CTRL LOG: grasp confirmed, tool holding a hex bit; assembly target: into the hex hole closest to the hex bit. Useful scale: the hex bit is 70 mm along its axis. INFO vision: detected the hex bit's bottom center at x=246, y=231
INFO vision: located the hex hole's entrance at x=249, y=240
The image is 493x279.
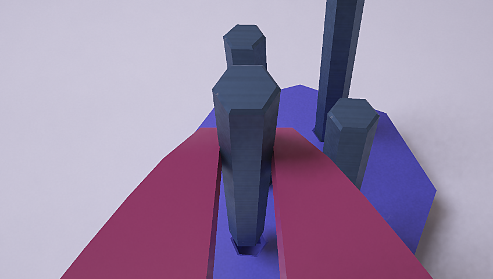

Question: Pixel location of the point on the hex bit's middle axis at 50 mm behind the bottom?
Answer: x=246, y=151
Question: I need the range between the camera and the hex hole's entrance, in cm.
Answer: 13.3 cm
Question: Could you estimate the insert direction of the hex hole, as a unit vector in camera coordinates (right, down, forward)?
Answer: [0.07, 0.61, 0.79]
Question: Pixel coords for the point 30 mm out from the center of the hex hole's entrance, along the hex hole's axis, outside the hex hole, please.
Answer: x=241, y=186
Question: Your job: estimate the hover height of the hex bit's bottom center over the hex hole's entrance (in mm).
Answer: 8.9 mm
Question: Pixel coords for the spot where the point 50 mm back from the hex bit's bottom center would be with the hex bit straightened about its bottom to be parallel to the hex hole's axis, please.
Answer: x=228, y=112
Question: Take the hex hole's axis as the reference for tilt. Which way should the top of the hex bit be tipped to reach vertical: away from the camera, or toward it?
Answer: away
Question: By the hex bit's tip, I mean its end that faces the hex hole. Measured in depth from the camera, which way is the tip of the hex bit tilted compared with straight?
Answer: Away from the camera
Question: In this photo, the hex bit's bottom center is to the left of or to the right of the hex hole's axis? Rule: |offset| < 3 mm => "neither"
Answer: neither
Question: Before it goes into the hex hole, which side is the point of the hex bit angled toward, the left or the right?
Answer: It's angled toward the left.
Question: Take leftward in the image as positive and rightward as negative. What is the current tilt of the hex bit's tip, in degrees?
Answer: 2°
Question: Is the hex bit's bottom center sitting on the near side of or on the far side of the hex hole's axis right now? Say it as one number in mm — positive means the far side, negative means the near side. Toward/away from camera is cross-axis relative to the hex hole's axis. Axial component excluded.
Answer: -1.5
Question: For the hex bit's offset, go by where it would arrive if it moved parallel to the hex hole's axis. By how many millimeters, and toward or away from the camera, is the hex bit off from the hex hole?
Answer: 1.5 mm toward the camera.
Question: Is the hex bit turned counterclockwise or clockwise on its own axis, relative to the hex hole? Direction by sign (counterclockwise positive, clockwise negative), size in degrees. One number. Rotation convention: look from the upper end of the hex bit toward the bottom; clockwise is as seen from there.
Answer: 6
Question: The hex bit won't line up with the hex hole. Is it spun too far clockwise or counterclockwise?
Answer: It's spun 6° too far counterclockwise.
